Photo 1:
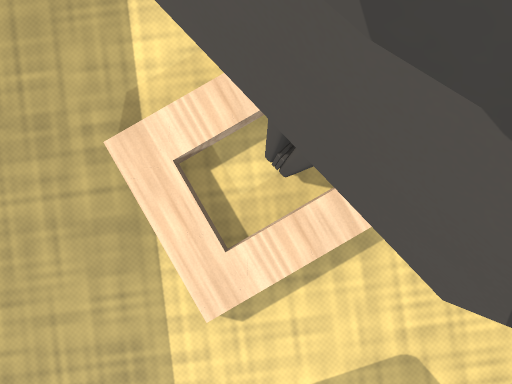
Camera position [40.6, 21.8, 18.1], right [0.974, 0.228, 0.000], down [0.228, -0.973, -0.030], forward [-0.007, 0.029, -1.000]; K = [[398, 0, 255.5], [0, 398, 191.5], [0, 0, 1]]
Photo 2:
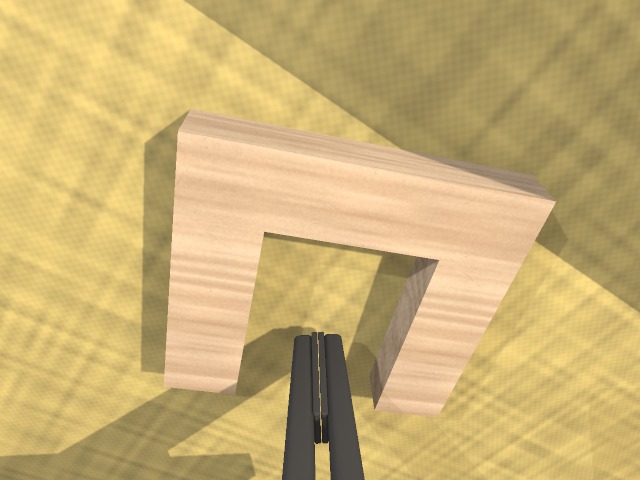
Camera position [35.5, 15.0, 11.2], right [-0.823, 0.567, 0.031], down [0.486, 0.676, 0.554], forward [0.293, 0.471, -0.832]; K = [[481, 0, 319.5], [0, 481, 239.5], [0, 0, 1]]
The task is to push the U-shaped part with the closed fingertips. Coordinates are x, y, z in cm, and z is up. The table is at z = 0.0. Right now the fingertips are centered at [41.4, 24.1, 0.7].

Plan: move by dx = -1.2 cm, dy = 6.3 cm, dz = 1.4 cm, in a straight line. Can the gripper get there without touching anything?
No.

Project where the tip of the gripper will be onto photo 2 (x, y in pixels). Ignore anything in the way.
[454, 469]

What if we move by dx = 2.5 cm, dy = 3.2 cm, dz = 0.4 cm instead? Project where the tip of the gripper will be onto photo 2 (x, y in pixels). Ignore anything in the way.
[311, 437]
